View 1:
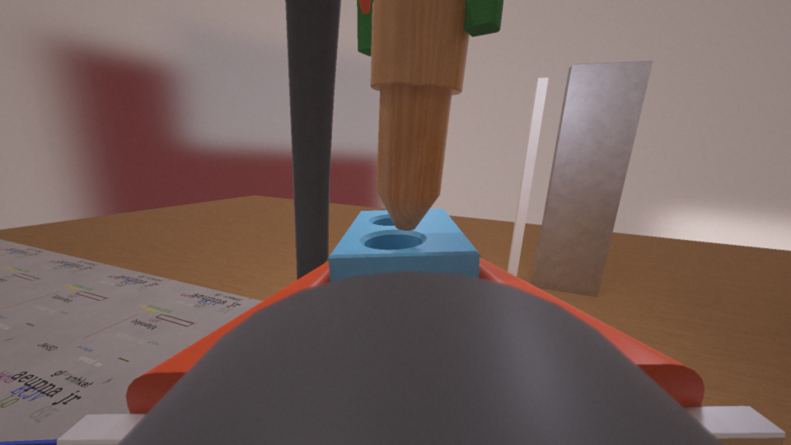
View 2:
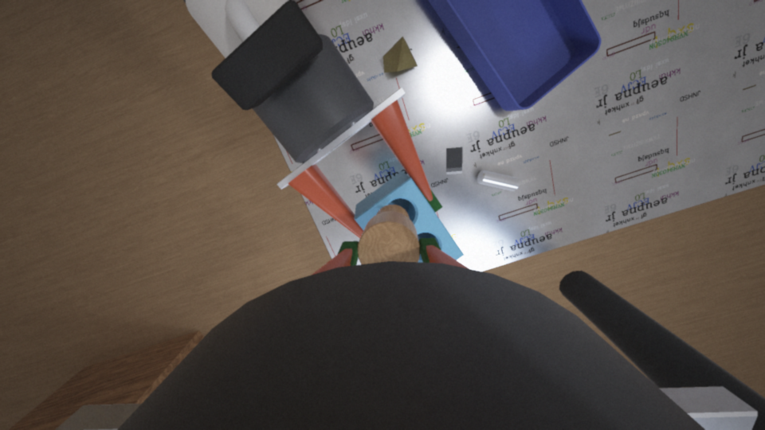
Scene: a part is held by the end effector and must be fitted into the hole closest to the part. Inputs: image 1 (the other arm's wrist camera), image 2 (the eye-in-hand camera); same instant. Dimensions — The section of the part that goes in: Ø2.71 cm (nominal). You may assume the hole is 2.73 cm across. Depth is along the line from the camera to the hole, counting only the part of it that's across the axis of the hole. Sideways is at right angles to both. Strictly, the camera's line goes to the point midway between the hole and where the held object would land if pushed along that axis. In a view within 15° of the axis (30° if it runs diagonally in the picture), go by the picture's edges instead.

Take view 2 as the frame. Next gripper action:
Tilt the part's rear end 7° right and 5° away from the camera, pivoting on its tip. Shift the part 6.6 mm right and 3.1 mm away from the camera. Then push it straight in.
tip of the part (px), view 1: (405, 226)
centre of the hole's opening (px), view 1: (393, 238)
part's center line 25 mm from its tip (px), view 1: (409, 170)
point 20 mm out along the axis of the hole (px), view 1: (391, 195)
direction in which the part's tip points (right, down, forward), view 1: [-0.06, 0.94, 0.34]
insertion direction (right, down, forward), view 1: [0.04, 0.97, 0.24]
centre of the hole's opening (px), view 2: (400, 214)
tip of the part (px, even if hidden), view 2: (392, 216)
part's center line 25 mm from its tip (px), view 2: (391, 224)
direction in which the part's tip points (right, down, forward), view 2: [0.07, -0.24, 0.97]
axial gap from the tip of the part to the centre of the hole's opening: 6.6 mm
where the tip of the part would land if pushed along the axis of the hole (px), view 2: (392, 214)
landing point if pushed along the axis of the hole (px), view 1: (405, 240)
